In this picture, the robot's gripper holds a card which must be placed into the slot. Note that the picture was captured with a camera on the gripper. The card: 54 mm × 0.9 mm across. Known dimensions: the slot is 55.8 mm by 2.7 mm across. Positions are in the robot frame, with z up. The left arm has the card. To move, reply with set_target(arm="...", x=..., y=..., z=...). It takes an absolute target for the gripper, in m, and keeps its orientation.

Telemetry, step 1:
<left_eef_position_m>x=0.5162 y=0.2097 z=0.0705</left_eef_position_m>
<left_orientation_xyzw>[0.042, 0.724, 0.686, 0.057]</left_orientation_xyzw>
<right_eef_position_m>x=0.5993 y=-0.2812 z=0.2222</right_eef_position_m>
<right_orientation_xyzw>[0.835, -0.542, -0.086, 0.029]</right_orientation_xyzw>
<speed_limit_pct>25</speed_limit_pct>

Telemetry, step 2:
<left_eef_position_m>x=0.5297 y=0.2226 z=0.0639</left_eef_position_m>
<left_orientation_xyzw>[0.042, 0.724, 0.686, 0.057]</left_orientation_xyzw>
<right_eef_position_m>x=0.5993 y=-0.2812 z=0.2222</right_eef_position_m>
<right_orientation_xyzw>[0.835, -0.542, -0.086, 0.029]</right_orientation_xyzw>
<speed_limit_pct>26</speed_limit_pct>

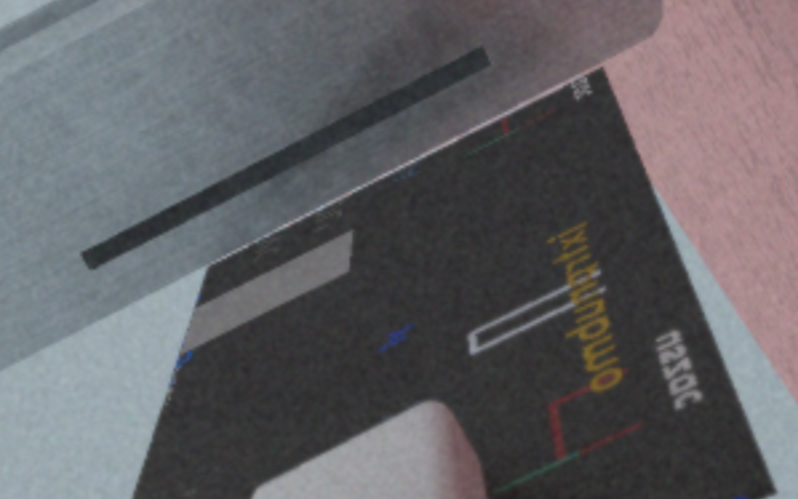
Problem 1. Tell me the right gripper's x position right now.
0.5993
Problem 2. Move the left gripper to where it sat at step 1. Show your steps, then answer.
Now at x=0.5297 y=0.2226 z=0.0639
Move by x=-0.0135 y=-0.0129 z=0.0066
x: 0.5297 - 0.0135 = 0.5162
y: 0.2226 - 0.0129 = 0.2097
z: 0.0639 + 0.0066 = 0.0705
Answer: set_target(arm="left", x=0.5162, y=0.2097, z=0.0705)
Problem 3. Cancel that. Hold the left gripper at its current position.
set_target(arm="left", x=0.5297, y=0.2226, z=0.0639)
